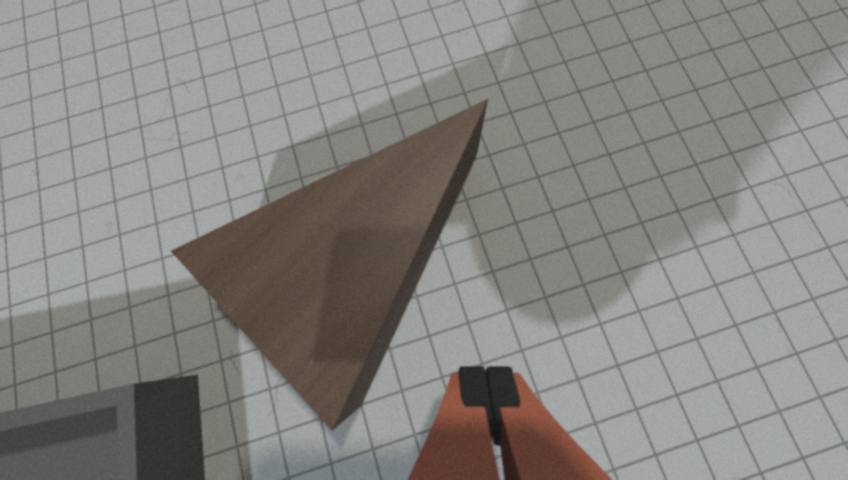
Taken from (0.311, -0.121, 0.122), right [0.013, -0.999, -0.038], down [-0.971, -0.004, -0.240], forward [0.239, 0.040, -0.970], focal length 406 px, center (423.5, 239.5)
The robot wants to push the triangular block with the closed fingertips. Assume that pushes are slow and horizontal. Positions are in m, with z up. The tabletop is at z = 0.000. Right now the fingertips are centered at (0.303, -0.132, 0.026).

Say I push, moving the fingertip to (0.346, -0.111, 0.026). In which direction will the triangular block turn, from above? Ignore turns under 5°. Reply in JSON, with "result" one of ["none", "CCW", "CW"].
{"result": "CCW"}

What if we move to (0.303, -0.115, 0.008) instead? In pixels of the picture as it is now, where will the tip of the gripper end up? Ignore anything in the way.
(414, 371)
